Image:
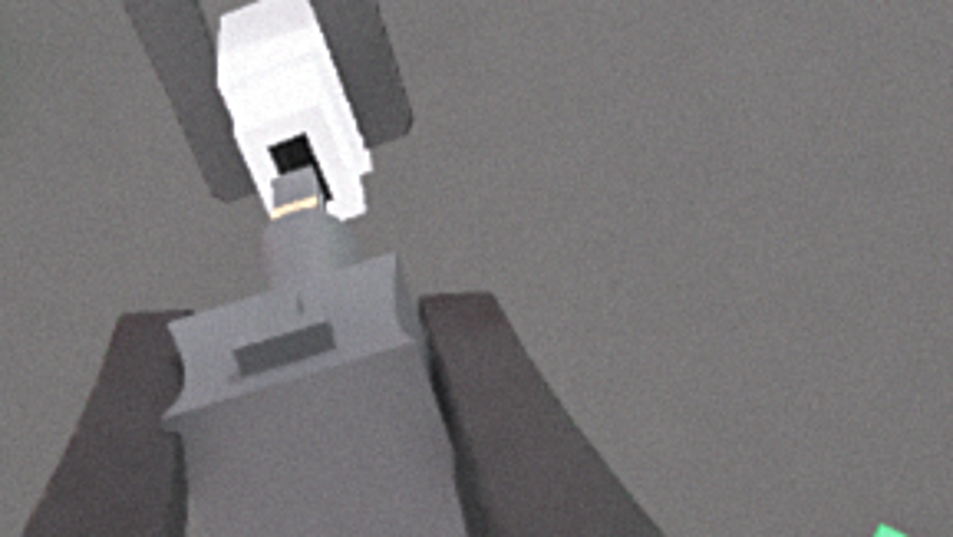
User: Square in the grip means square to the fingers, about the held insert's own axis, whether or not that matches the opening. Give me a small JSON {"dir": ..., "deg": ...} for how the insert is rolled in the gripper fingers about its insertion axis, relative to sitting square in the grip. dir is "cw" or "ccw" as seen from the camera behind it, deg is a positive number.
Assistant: {"dir": "ccw", "deg": 15}

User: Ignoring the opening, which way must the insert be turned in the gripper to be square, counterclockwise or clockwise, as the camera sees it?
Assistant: It must be turned clockwise in the gripper.

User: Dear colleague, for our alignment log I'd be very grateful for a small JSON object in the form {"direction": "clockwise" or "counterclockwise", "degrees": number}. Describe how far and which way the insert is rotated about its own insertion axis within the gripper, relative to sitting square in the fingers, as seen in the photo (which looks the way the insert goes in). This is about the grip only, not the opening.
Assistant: {"direction": "counterclockwise", "degrees": 15}
